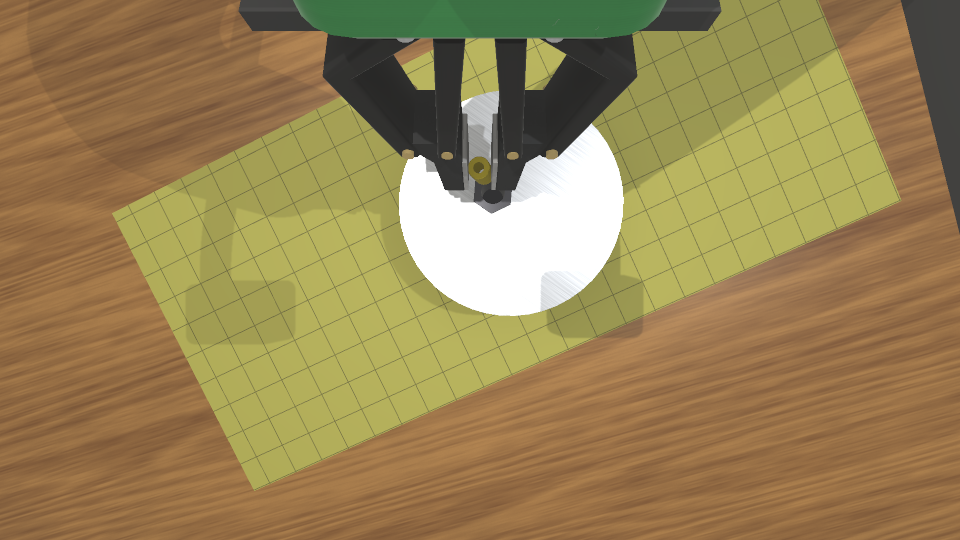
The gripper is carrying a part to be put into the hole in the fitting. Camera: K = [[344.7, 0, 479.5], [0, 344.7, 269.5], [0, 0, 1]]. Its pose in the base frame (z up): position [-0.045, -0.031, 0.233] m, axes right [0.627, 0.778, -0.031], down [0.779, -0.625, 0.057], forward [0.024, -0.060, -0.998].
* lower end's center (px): (484, 174)
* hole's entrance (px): (493, 191)
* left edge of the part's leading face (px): (474, 174)
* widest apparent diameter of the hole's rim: 24 px
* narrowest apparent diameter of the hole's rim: 24 px
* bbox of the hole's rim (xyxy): [481, 179, 504, 203]
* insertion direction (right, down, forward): [0.03, -0.06, 1.00]
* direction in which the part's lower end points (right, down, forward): [0.20, -0.06, 0.98]
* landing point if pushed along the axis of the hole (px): (484, 178)
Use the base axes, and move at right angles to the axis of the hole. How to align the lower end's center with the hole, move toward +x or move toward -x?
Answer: +x
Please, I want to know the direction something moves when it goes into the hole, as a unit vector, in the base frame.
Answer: [0.00, 0.00, -1.00]
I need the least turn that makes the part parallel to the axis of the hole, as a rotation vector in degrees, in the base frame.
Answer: [-8, 6, 0]
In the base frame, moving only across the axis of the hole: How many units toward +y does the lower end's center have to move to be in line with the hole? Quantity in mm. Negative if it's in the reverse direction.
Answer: -1.1
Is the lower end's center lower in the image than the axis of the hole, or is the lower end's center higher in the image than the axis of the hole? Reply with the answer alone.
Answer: higher
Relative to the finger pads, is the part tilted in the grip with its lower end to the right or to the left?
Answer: right
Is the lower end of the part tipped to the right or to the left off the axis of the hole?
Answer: right
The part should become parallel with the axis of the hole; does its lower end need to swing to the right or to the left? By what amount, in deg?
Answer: left, 10°
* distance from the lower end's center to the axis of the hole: 8.9 mm
